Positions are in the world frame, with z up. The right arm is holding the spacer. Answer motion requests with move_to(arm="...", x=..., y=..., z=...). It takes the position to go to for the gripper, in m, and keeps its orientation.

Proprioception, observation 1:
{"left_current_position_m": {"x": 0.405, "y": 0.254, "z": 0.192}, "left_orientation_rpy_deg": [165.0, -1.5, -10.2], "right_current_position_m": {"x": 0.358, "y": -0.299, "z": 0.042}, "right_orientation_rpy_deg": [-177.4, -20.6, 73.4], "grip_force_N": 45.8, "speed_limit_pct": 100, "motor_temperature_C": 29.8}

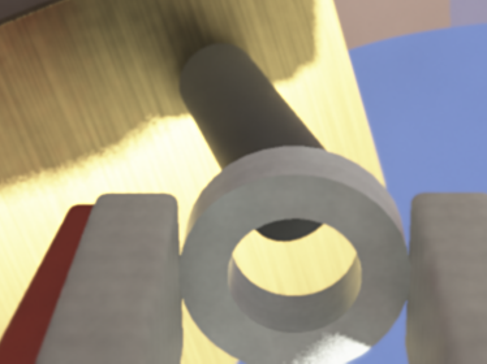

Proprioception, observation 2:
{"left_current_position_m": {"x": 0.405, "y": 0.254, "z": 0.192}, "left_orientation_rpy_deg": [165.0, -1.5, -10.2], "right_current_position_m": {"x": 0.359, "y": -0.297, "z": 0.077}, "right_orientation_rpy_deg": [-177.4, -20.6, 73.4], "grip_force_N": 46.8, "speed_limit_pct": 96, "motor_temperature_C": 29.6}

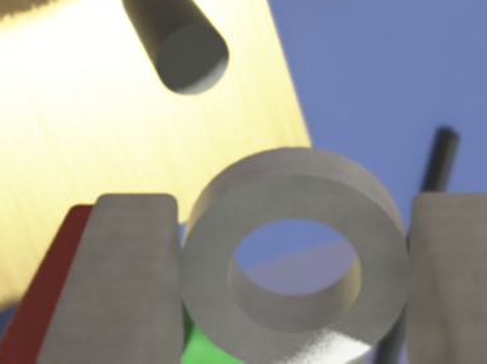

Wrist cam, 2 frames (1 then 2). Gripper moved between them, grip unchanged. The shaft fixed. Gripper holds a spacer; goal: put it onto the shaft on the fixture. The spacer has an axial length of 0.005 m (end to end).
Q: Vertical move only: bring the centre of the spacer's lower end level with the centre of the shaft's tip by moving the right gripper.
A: move_to(arm="right", x=0.359, y=-0.297, z=0.036)
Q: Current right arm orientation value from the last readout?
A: [-177.4, -20.6, 73.4]
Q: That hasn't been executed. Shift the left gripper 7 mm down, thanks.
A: move_to(arm="left", x=0.405, y=0.254, z=0.185)
